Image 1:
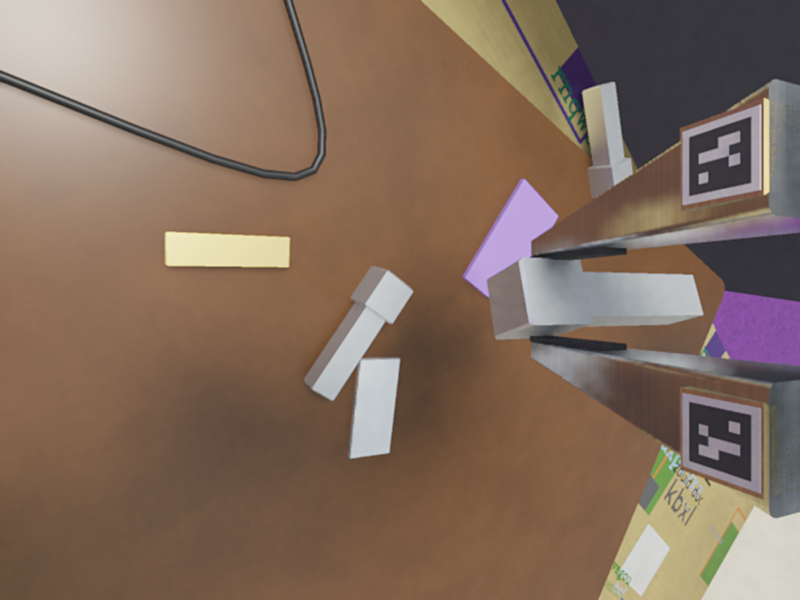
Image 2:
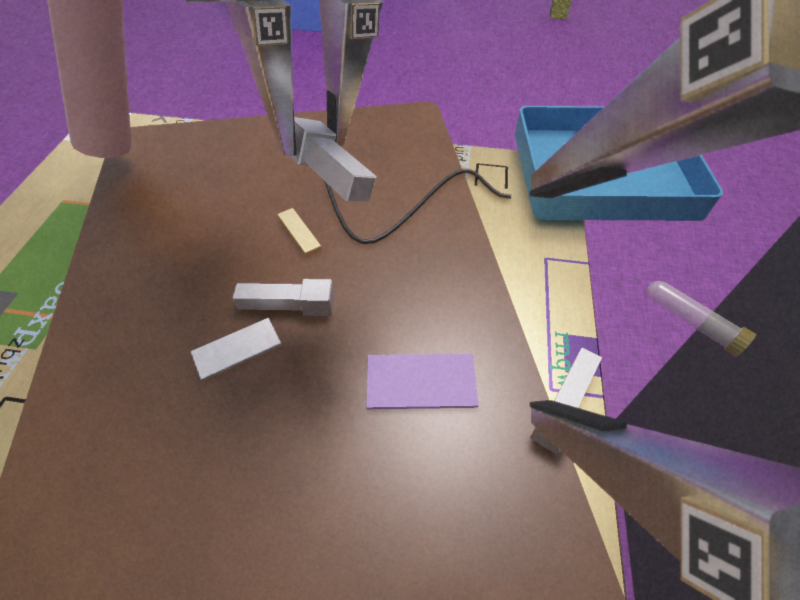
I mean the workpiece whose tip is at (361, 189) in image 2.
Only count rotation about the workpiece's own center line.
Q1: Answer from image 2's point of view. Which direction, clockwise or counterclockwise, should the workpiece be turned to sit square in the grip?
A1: counterclockwise
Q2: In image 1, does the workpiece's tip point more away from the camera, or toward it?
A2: away
